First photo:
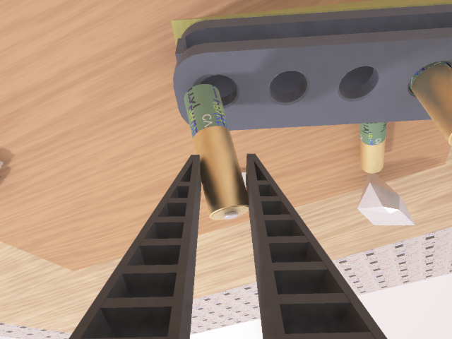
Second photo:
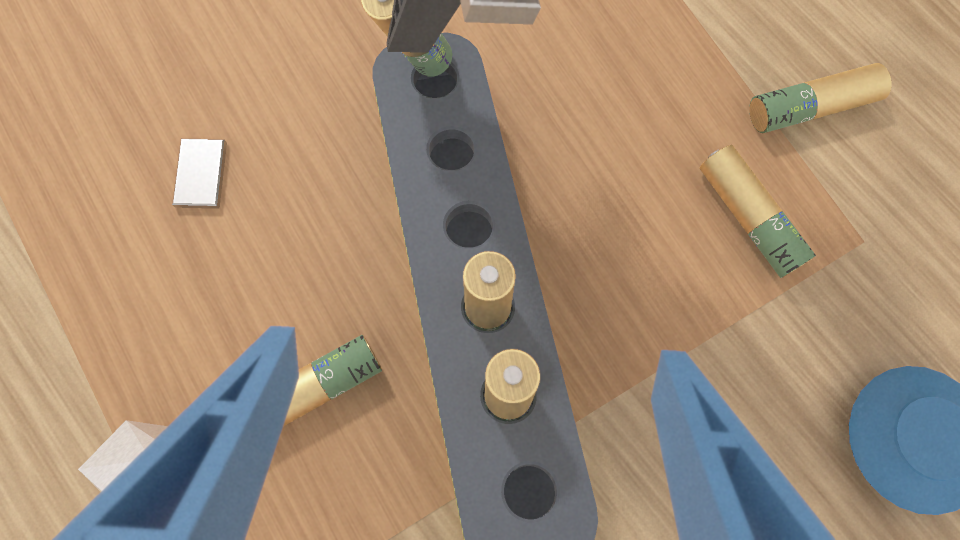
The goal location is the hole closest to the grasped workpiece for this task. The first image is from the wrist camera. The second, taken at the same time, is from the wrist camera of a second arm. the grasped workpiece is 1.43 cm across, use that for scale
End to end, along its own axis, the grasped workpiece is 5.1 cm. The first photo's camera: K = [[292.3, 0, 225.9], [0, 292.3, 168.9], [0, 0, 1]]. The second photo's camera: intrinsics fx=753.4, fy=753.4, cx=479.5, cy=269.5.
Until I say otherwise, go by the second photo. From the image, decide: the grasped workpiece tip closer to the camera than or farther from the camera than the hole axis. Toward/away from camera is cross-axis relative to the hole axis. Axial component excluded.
farther

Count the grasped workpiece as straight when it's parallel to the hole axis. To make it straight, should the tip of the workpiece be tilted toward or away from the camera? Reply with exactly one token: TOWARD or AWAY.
TOWARD

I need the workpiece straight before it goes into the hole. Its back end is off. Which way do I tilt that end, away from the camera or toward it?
Away from the camera.
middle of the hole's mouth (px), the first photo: (218, 92)
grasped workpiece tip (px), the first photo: (201, 95)
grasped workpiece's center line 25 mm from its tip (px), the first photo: (214, 149)
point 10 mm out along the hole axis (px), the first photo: (218, 108)
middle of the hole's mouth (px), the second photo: (435, 77)
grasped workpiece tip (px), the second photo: (432, 56)
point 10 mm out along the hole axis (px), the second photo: (433, 60)
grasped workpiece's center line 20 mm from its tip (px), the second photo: (415, 34)
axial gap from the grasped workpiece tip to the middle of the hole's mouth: 2 mm
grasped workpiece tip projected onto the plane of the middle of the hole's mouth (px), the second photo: (433, 60)
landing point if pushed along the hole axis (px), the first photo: (201, 92)

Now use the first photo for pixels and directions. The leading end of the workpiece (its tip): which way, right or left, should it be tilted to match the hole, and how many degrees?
Right, 13°

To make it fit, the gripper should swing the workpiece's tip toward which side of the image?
Right
